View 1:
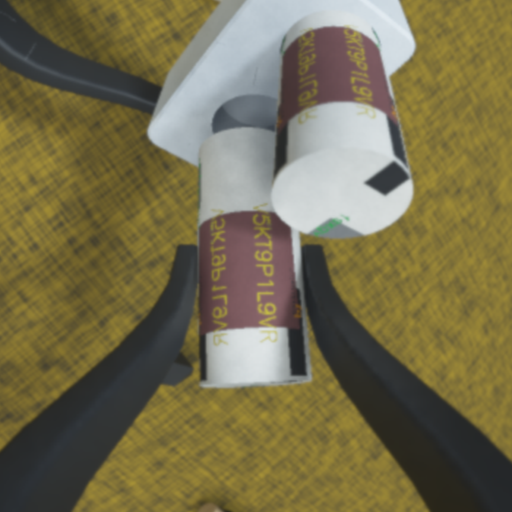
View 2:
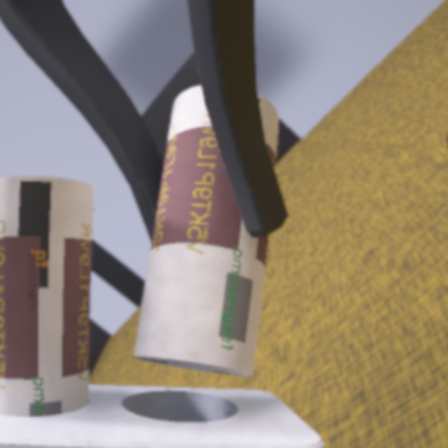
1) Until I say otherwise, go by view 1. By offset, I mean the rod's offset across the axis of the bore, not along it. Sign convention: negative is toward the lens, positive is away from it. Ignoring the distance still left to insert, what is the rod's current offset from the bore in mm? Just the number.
1.2
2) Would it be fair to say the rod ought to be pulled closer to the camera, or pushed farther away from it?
pulled
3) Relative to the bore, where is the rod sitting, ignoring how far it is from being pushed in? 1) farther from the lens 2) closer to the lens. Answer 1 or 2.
1
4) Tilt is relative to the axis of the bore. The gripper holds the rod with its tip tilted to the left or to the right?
The tip is tilted to the left.
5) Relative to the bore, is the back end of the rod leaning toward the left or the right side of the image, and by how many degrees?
Toward the right side, 8 degrees
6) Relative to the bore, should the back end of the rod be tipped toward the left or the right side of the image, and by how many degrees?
Toward the left side, 8 degrees
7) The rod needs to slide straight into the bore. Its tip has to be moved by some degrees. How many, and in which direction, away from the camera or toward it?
13 degrees, away from the camera.
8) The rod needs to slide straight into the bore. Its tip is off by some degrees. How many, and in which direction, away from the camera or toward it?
13 degrees, toward the camera.
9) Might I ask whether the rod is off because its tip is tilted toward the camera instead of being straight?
Yes
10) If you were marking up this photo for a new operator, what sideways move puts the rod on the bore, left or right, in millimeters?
Right, 2.4 mm
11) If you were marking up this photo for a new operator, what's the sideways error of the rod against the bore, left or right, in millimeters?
Left, 2.4 mm
